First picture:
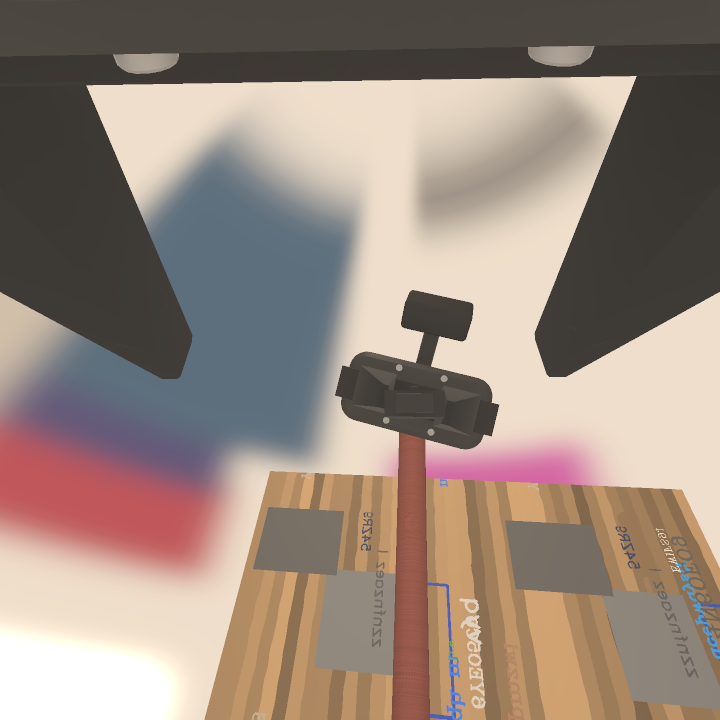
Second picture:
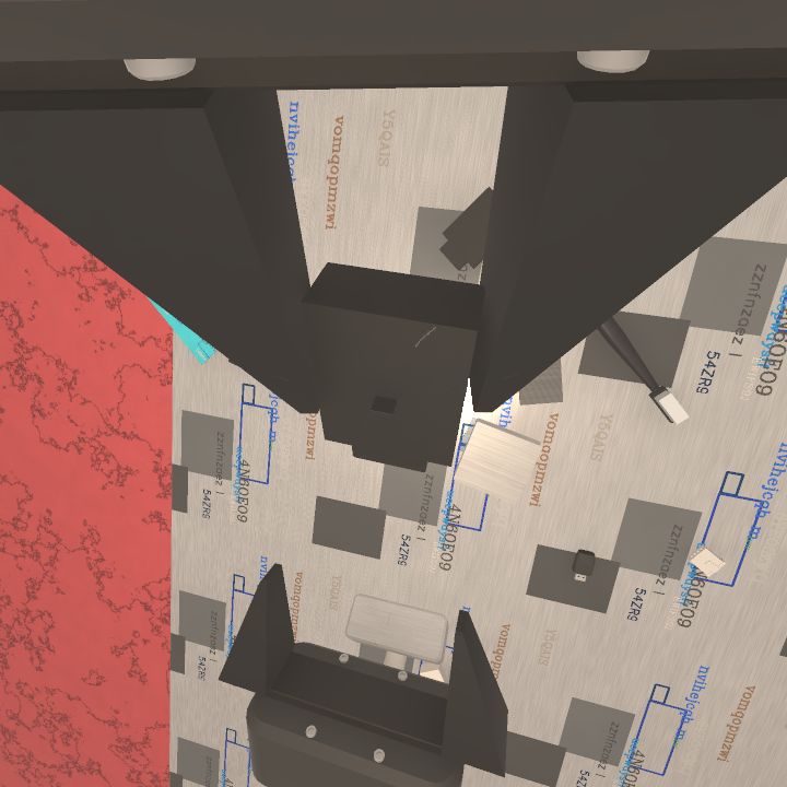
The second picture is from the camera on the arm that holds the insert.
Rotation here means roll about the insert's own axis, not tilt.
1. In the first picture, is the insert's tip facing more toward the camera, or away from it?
Toward
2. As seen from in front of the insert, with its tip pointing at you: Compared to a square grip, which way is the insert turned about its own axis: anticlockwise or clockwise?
Anticlockwise
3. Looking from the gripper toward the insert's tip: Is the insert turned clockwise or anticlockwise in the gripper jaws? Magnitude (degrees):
14° clockwise
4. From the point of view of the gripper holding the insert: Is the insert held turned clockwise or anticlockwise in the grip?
Clockwise
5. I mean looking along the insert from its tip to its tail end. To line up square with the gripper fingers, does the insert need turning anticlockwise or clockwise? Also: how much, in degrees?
14° clockwise
